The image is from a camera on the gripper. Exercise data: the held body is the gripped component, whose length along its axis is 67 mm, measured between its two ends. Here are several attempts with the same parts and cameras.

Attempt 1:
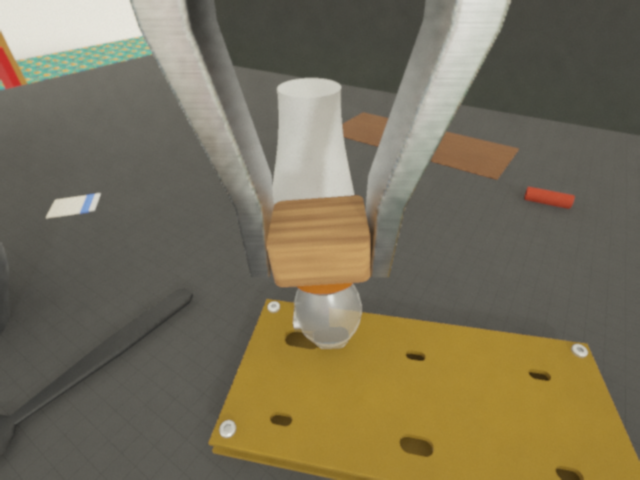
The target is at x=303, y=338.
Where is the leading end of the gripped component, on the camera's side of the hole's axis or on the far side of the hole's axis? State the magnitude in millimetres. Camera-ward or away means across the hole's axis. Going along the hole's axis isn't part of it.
camera's side, 3 mm
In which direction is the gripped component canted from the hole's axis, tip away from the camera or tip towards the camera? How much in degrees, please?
towards, 1.1°
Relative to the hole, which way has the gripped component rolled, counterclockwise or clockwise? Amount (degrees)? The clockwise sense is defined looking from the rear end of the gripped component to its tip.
counterclockwise, 11.0°
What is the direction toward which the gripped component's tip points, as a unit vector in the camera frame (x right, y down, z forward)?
[0.09, 0.79, 0.61]
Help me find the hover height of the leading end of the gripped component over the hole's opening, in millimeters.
1 mm

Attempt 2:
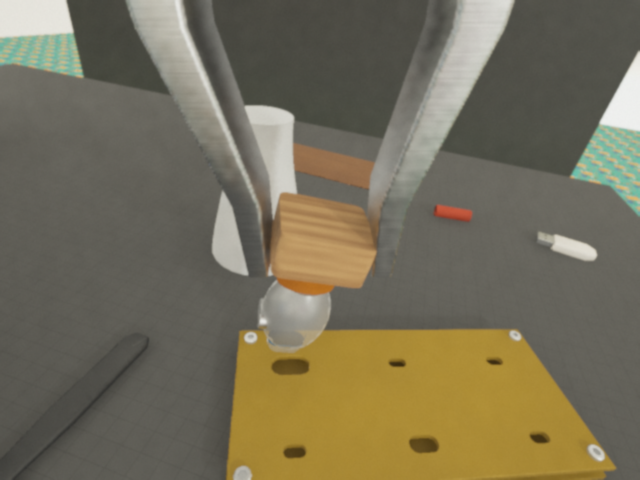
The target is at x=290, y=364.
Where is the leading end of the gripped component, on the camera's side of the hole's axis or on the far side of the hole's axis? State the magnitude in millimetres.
far side, 2 mm
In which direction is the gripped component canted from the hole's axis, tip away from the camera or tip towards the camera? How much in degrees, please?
towards, 0.3°
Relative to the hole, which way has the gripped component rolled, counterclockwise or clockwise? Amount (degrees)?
counterclockwise, 0.7°
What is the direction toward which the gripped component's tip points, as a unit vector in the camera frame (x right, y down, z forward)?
[-0.28, 0.80, 0.54]
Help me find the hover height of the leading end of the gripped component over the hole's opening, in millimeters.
9 mm

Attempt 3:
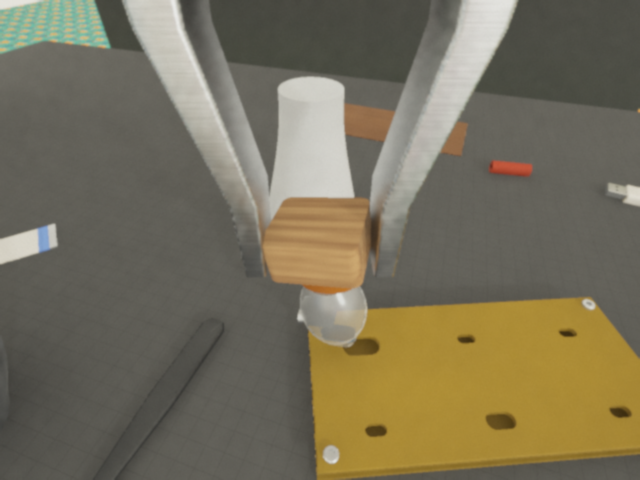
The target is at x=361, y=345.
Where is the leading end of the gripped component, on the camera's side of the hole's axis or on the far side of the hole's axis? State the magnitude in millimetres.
camera's side, 3 mm
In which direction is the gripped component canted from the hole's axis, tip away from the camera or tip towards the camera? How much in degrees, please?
towards, 1.8°
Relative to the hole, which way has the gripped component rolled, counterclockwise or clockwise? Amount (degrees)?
clockwise, 18.6°
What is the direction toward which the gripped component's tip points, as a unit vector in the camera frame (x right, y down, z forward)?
[0.15, 0.77, 0.62]
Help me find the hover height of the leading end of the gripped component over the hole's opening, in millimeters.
6 mm

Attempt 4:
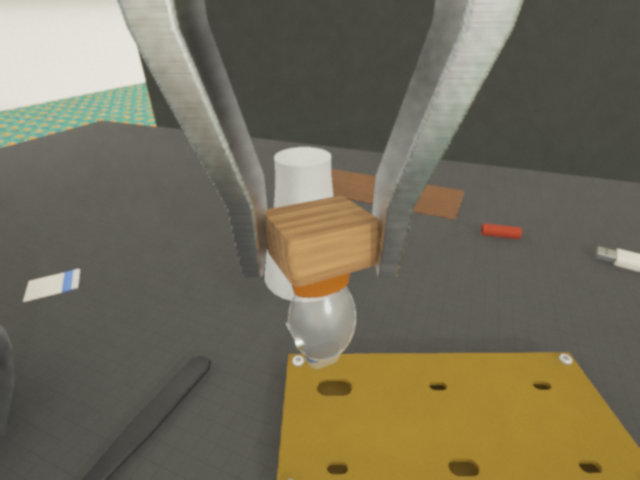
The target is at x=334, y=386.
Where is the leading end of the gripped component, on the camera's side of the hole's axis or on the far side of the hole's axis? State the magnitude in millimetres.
camera's side, 8 mm
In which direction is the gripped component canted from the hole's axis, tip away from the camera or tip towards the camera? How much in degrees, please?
towards, 4.8°
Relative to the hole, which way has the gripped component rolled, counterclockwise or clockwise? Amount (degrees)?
counterclockwise, 25.5°
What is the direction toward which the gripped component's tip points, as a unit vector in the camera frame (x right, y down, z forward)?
[0.03, 0.89, 0.46]
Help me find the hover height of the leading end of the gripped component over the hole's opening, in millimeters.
28 mm

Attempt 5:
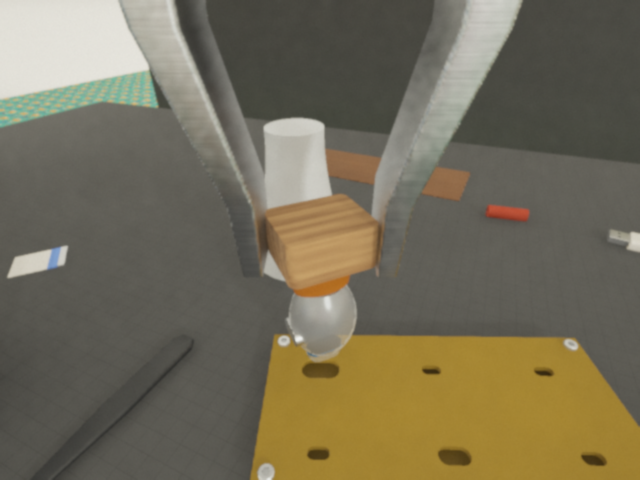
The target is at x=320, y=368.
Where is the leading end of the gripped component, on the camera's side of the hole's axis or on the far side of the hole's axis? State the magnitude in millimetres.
camera's side, 1 mm
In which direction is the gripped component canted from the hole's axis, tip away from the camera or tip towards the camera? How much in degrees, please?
towards, 2.3°
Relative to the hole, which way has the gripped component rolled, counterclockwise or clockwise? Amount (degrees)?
counterclockwise, 24.6°
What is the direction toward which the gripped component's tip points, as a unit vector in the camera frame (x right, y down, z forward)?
[0.03, 0.85, 0.52]
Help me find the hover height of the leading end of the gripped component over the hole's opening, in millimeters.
12 mm

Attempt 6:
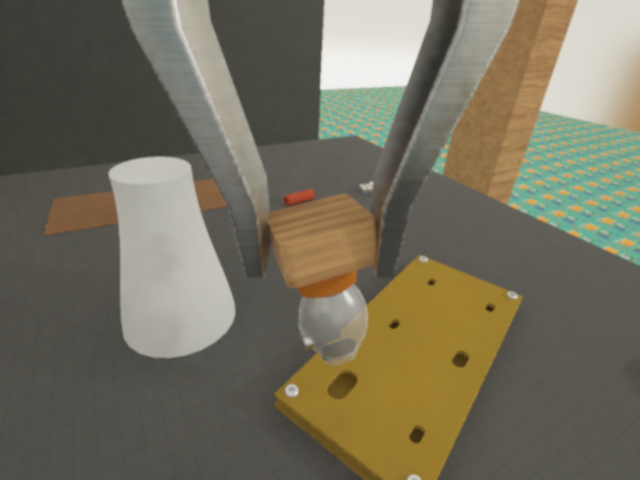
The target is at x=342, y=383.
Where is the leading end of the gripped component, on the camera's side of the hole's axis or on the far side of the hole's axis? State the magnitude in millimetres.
camera's side, 2 mm
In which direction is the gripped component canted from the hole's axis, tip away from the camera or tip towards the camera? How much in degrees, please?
towards, 1.8°
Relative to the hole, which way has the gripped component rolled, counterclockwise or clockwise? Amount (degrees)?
clockwise, 34.1°
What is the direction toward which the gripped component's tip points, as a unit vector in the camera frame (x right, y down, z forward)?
[0.15, 0.87, 0.46]
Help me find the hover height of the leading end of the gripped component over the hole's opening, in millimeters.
18 mm

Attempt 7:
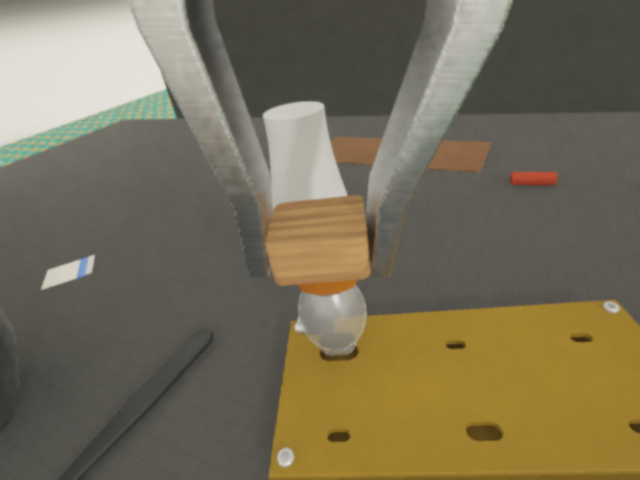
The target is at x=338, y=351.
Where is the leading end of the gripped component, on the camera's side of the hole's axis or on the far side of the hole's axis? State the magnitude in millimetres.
0 mm
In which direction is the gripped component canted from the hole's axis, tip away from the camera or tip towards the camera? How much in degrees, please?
0.0°
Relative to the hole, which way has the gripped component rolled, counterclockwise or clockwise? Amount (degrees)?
0.0°
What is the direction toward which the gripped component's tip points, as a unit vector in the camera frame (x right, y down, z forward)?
[0.14, 0.82, 0.55]
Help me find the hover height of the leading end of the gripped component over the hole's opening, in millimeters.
1 mm

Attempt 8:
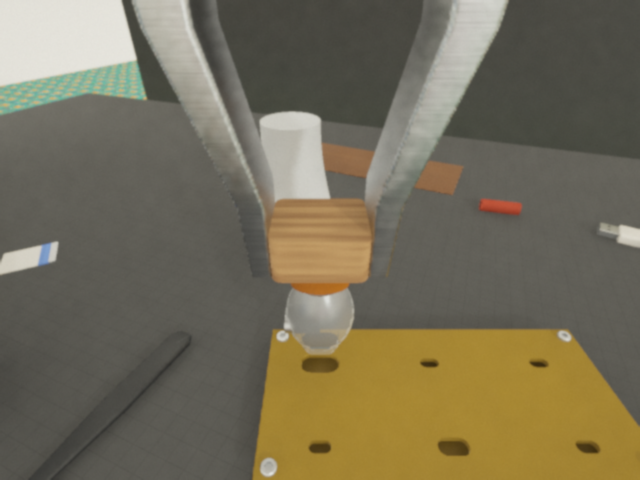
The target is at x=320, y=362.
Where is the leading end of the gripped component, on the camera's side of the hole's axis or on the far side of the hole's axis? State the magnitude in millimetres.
0 mm
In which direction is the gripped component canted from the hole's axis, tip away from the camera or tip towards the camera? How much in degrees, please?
0.0°
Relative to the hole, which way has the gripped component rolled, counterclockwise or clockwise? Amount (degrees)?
0.0°
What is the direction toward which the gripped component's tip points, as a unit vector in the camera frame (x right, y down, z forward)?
[0.00, 0.82, 0.57]
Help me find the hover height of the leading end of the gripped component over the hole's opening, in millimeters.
10 mm
